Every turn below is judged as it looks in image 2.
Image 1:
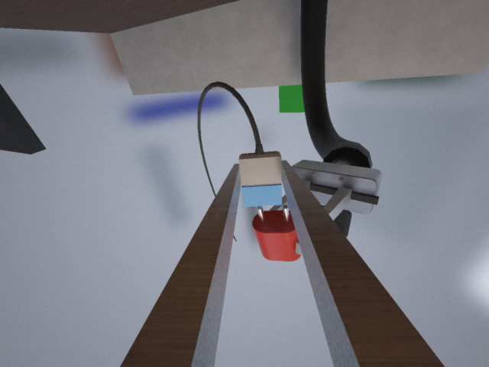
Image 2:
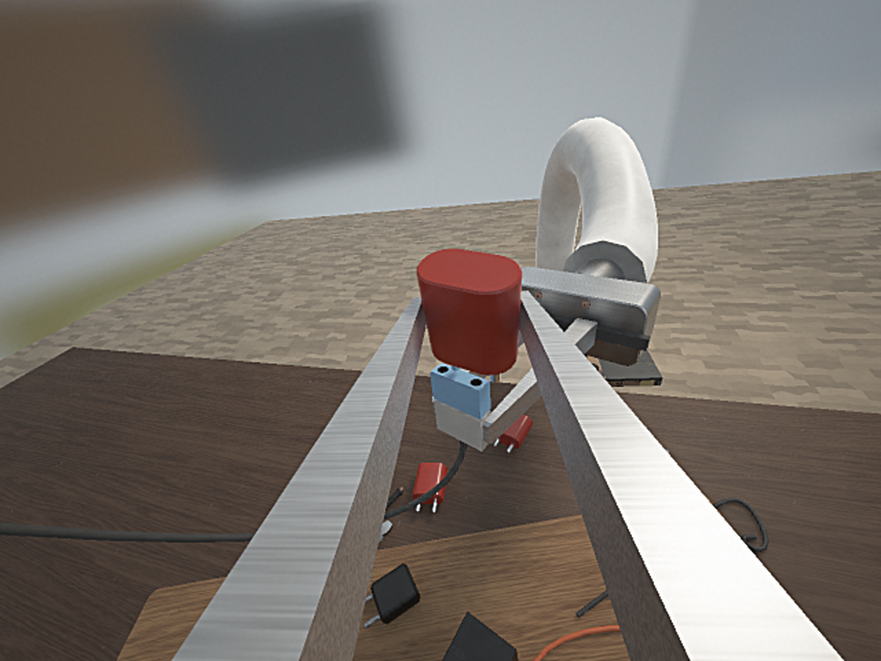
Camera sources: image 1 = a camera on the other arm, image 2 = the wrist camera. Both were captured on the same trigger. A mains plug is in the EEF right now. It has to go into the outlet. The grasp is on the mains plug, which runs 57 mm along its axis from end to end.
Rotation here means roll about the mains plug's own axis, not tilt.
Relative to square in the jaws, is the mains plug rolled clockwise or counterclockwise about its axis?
clockwise
